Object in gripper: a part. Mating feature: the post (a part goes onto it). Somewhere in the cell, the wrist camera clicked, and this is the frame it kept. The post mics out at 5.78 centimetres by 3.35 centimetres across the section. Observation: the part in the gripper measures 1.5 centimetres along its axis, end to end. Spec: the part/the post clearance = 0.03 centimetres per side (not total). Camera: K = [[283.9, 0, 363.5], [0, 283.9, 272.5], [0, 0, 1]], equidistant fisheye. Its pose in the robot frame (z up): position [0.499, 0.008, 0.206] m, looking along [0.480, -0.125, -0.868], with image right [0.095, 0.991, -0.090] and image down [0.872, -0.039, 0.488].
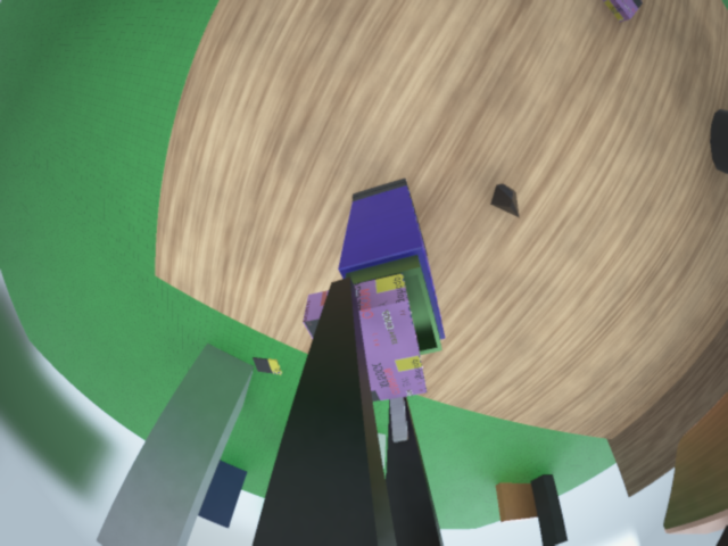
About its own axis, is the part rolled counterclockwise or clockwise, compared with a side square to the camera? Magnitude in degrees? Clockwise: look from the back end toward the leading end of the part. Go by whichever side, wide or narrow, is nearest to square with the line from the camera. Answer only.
counterclockwise, 12 degrees
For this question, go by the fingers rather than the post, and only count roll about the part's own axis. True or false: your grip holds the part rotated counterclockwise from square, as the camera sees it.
False
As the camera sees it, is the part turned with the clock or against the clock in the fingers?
with
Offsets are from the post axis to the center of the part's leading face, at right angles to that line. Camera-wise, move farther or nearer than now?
Farther
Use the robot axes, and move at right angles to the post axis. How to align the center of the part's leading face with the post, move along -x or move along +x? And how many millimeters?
+x, 5 mm
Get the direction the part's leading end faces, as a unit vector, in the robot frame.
[-0.11, -0.09, -0.99]
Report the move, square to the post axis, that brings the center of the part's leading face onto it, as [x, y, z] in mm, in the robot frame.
[4.7, 11.6, -1.0]
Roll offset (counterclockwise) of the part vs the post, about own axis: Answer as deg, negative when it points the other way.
-5
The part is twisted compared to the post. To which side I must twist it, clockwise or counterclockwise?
Counterclockwise
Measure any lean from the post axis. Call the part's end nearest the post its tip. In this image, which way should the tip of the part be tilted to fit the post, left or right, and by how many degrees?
Right, 4 degrees
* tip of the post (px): (399, 322)
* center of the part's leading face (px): (373, 336)
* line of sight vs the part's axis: 48 degrees
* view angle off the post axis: 47 degrees
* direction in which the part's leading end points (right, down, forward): [-0.02, -0.58, 0.82]
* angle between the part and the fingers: 0 degrees
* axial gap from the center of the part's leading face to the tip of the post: 12 mm
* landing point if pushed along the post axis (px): (374, 317)
